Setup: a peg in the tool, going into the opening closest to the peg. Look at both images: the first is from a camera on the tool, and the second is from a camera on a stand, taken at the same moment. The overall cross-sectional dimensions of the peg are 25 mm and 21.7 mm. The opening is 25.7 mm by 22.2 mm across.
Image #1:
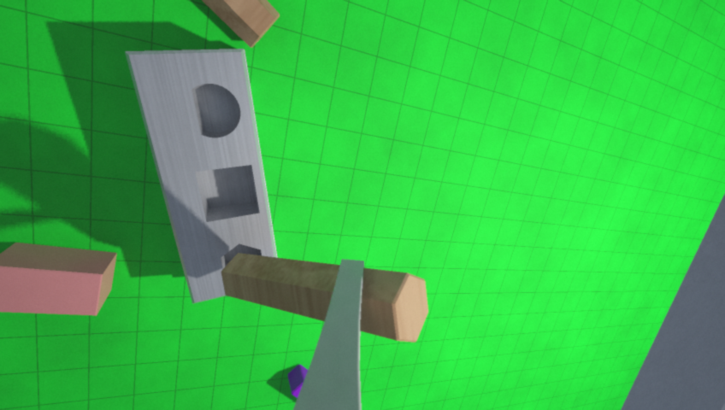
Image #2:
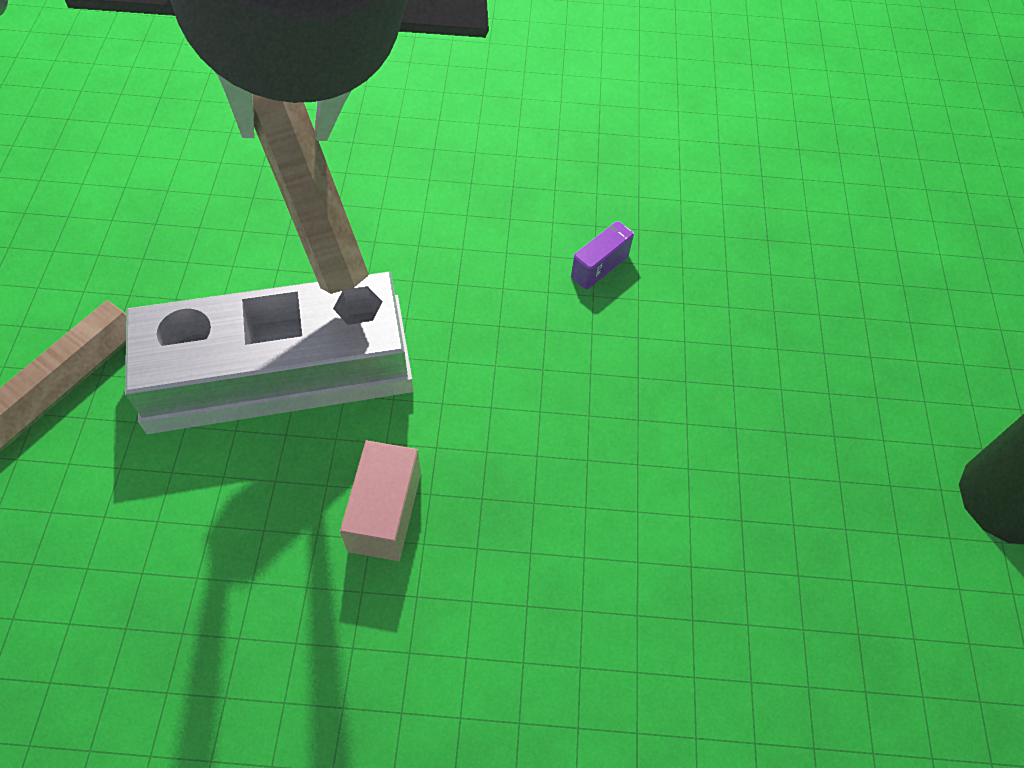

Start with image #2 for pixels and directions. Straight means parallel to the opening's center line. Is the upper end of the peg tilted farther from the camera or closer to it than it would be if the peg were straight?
farther
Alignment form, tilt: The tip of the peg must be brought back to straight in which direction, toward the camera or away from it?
The tip must be brought back 34° away from the camera.
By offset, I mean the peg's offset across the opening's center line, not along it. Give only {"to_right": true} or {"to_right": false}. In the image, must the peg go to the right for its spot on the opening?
{"to_right": true}
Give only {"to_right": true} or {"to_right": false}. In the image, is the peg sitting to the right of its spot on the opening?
{"to_right": false}
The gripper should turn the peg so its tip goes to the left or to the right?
So the tip goes to the left.
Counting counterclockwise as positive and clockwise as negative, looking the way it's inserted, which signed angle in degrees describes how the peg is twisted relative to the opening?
-4°
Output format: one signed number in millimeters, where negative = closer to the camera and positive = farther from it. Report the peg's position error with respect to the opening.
-0.8
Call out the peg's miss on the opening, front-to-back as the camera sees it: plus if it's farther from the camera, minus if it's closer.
-0.8 mm
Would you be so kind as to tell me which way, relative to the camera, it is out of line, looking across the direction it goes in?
Toward the camera
